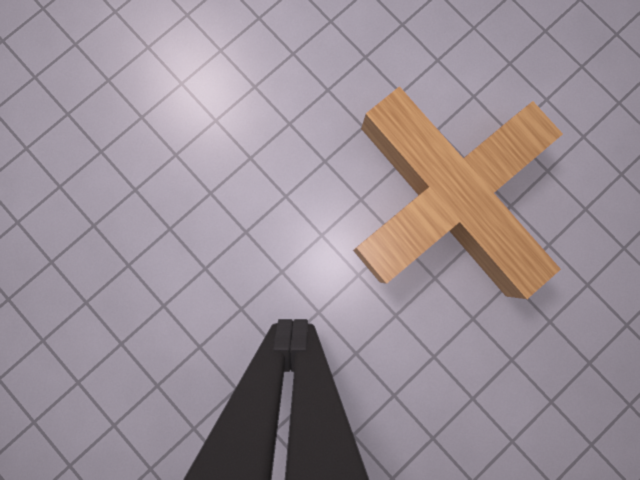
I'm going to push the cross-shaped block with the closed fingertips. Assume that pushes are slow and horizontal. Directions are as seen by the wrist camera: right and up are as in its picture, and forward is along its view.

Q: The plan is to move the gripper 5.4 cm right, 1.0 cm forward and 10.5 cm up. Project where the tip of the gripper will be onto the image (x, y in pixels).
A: [413, 94]

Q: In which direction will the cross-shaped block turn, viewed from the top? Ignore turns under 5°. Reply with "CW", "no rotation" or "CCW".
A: CW
